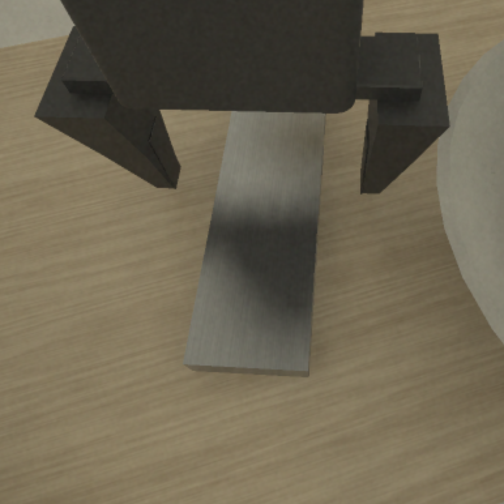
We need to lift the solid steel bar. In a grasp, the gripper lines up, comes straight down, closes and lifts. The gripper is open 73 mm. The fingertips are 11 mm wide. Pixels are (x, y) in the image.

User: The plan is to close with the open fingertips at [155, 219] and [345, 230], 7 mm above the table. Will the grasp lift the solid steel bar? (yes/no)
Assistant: yes
